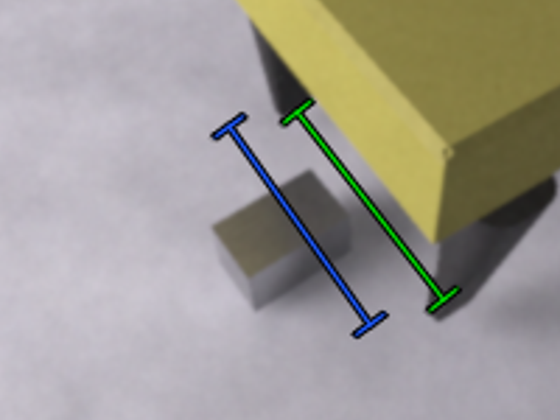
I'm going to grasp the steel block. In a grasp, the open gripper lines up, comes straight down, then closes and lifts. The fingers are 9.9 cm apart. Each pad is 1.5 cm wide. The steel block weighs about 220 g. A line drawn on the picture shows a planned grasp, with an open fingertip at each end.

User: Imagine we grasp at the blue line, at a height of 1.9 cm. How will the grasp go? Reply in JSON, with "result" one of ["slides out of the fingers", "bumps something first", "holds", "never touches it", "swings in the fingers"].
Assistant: {"result": "holds"}
